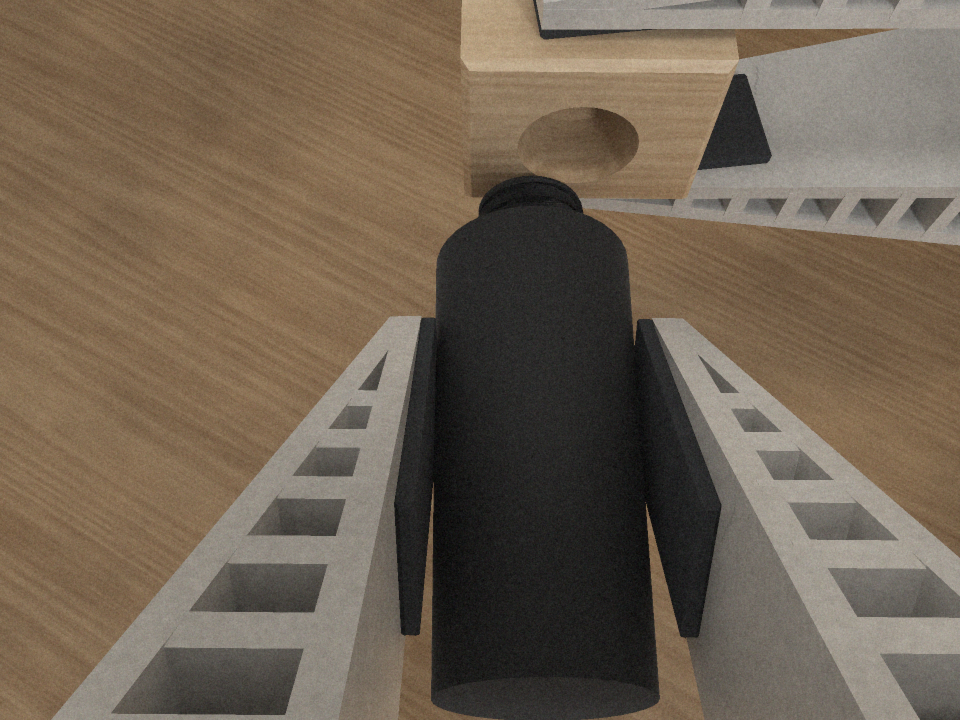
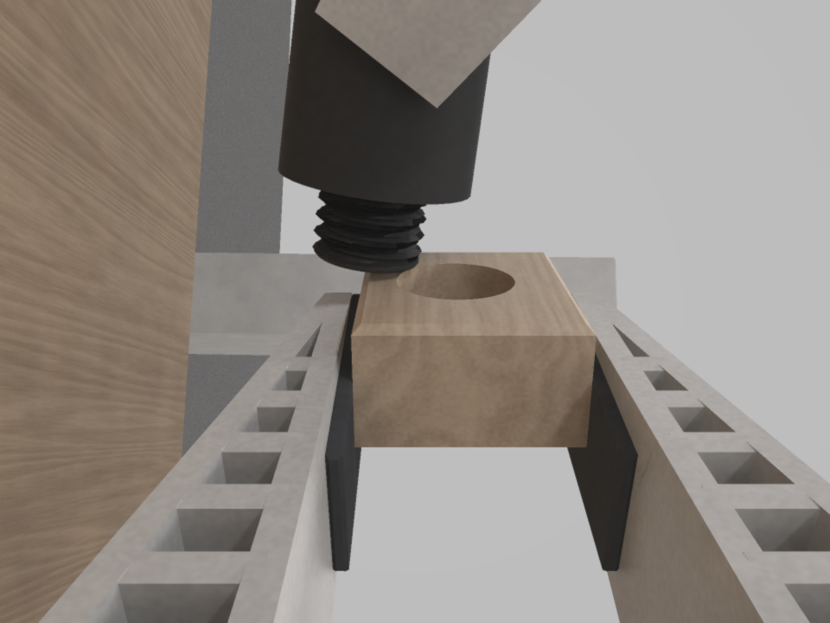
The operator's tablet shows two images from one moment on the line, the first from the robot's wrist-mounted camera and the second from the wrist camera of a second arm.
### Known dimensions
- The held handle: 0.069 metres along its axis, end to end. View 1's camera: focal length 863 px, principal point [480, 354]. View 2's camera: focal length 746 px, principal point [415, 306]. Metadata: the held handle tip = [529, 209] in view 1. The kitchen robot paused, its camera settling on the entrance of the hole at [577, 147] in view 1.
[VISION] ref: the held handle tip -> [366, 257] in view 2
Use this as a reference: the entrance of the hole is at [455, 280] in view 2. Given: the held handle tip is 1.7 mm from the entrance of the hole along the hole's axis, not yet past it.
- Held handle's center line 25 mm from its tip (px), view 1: [534, 351]
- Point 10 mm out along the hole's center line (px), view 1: [580, 209]
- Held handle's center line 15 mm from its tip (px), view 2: [378, 154]
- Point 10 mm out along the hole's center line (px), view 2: [456, 209]
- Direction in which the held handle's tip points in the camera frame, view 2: [-0.14, 0.93, 0.34]
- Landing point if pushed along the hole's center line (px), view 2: [366, 268]
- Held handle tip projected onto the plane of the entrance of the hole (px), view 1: [529, 200]
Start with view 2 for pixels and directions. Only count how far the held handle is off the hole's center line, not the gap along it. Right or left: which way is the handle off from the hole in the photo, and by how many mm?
Left, 12.7 mm
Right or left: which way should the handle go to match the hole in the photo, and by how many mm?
Right, 12.7 mm
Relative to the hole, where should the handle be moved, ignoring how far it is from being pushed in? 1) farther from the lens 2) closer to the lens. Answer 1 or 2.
2
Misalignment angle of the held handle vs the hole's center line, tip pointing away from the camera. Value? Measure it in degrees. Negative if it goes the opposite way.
0
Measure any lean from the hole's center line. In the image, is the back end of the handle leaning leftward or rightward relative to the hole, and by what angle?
Rightward, 8°
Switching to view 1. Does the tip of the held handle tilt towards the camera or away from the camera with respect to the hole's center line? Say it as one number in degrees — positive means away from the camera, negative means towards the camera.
8
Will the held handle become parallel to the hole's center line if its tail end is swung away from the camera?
Yes
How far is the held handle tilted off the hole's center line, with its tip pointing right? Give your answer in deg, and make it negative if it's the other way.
-1
